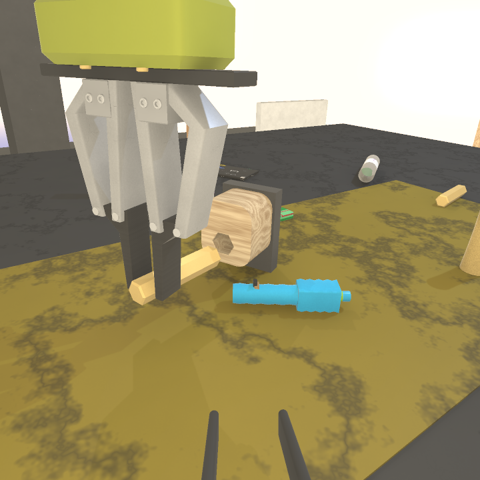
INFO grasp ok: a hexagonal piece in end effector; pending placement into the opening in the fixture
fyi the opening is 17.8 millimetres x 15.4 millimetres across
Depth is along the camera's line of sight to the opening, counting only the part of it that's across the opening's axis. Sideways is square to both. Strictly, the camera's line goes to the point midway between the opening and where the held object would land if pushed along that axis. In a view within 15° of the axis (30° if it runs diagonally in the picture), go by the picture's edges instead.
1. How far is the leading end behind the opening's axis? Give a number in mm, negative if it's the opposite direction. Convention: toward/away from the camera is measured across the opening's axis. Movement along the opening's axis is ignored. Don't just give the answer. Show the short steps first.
Leading end at [213, 255], opening at [222, 244]
Gap along the axis ≈ 12.6 mm
Pushed straight in, it lands at [223, 248]
Its miss has a component of 2.2 px away from the viewer
Scale that way ≈ 1.07 px/mm
Offset = 2.2 / 1.07 = 2.1 mm
Answer: 2.1
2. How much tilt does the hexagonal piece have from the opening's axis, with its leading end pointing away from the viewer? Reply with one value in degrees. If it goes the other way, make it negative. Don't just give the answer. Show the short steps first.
Leading end at [213, 255]
50 mm back along its center line: [156, 283]
If it were straight, that would be at [167, 287]
The difference has a component of 6.8 px away from the viewer
At about 1.1 px/mm, that's 6.8 / 1.1 = 6.2 mm
Its back end leans asin(6.2 / 50) = 7° that way, so its leading end points toward the viewer
Answer: -7
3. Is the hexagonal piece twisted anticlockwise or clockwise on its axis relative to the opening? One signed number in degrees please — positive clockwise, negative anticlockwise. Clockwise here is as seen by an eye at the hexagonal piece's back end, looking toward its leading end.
-1
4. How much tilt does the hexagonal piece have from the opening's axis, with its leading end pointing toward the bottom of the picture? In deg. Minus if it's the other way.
7
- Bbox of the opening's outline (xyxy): [212, 233, 232, 254]
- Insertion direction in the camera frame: [0.49, -0.35, 0.79]
